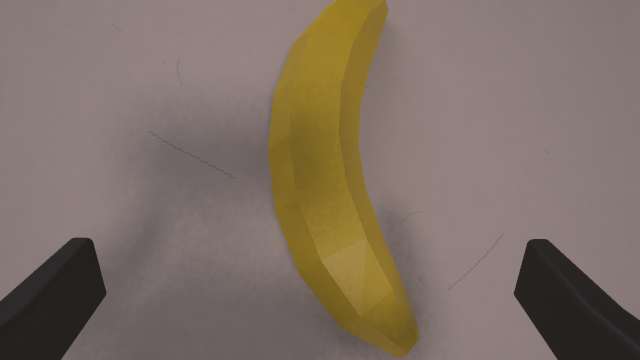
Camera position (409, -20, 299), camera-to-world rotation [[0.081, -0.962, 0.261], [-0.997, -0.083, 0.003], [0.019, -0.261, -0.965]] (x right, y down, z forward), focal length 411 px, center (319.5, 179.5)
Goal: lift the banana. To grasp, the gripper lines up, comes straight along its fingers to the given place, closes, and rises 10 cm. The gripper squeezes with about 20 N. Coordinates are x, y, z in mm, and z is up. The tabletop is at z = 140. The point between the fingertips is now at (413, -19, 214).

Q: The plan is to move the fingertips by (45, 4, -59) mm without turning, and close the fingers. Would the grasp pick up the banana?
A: Yes
